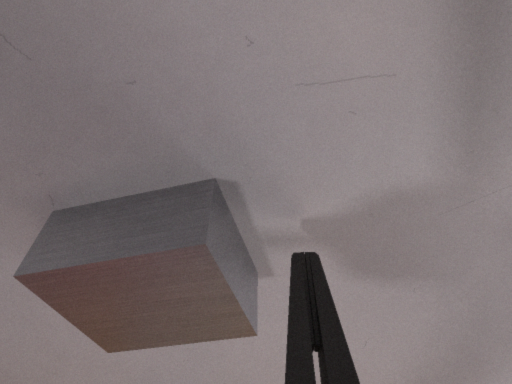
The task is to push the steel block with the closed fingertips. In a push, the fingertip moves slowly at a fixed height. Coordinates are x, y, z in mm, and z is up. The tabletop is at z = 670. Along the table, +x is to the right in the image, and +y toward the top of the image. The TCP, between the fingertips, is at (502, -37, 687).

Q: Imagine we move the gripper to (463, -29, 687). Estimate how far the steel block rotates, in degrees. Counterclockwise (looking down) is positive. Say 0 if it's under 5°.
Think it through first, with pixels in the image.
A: The push goes from (304, 255) to (197, 242).
In the image, it goes mostly left.
The center of mass is at (156, 274). Projected to the push's height, it's at (155, 278).
The push's line passes above the center of mass.
Pushing left, above the center of mass, turns it counterclockwise.
Answer: 15

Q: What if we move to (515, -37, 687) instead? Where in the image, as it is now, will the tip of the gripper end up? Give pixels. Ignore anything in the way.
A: (340, 255)
